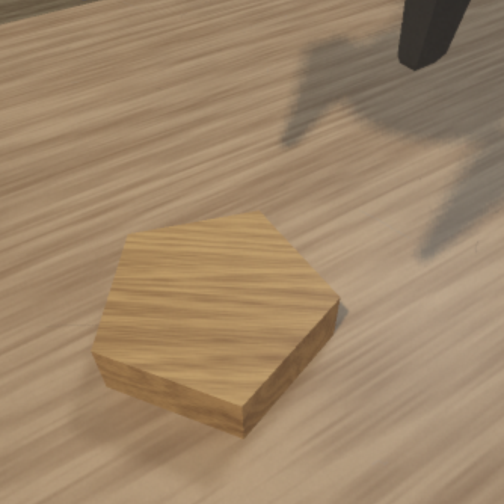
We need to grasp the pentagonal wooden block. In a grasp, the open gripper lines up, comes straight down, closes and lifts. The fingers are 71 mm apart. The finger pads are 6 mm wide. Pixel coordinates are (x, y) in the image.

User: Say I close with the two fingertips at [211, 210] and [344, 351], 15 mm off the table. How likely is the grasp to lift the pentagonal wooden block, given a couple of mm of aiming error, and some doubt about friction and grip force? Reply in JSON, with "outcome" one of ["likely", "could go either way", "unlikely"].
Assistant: {"outcome": "likely"}
